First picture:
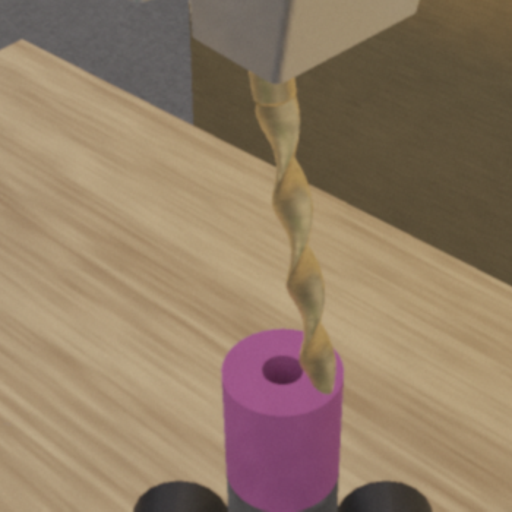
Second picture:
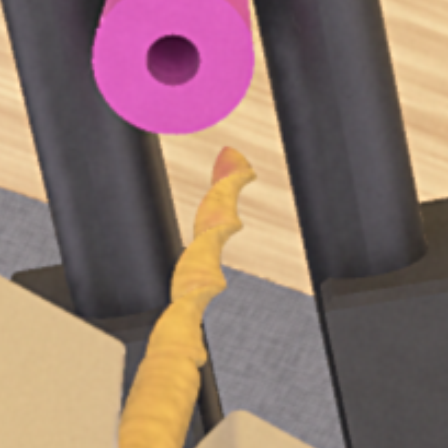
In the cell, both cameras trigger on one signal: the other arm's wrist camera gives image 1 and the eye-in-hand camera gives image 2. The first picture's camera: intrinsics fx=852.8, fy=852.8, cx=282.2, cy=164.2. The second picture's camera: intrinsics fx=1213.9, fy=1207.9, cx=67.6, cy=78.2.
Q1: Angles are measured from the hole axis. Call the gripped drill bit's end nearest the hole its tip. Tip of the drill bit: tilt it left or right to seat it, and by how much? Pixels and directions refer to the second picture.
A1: Left by 8°

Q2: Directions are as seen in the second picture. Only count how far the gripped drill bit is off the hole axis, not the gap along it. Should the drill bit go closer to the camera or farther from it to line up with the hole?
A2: Closer

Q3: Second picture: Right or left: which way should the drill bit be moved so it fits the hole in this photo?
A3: left

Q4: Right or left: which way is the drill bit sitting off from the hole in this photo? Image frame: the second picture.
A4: right
